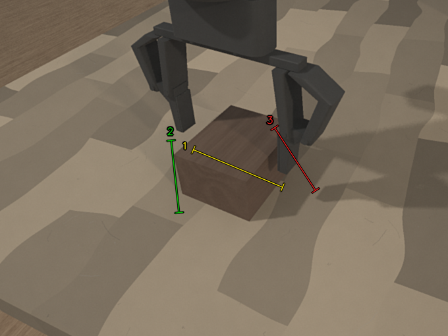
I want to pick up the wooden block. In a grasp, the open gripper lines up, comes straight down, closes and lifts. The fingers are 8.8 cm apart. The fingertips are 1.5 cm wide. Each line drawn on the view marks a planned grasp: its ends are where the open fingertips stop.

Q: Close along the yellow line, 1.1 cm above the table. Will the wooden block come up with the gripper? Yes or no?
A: Yes
